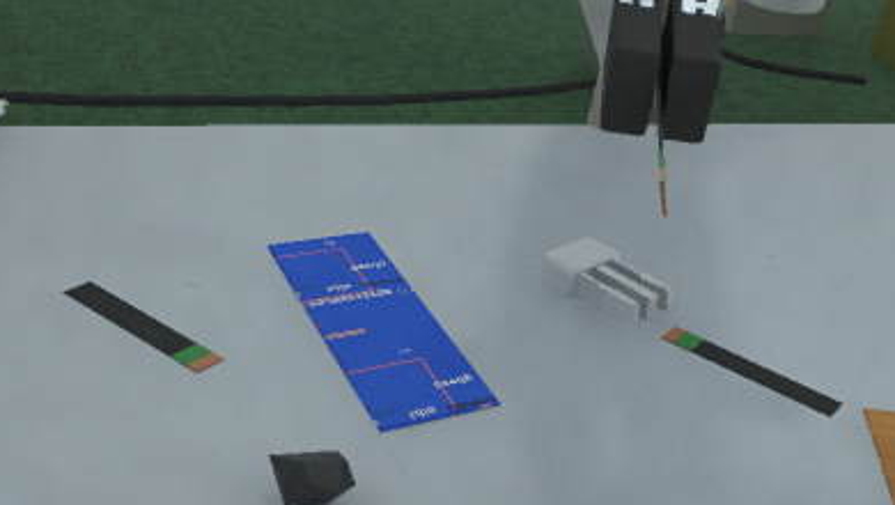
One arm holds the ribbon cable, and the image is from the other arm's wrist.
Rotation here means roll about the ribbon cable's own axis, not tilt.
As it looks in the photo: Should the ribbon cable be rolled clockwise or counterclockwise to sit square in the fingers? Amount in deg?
clockwise, 16 degrees
